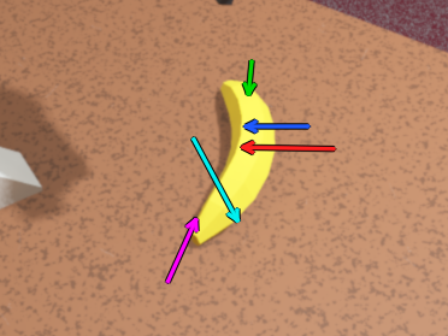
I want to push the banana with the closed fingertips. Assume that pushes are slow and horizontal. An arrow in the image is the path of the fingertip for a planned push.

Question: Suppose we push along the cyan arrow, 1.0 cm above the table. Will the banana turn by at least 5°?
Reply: Yes.

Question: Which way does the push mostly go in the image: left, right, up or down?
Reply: down

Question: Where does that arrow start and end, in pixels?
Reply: From (193, 138) to (237, 220)
